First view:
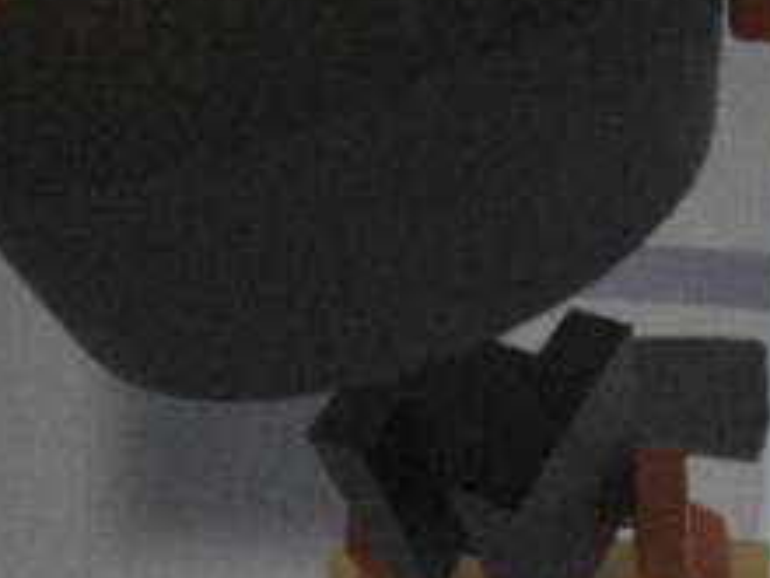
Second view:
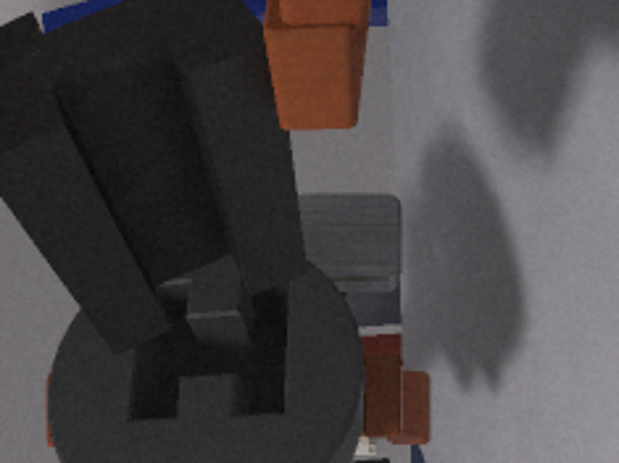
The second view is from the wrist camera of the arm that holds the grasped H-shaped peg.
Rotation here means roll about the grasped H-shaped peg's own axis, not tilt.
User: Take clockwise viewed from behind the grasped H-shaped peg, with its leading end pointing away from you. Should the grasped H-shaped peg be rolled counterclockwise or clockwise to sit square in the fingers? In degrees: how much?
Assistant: 24° clockwise

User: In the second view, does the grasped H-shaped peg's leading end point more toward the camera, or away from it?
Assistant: Away

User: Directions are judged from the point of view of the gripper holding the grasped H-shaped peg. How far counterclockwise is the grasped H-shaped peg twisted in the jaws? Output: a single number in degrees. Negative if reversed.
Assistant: +24
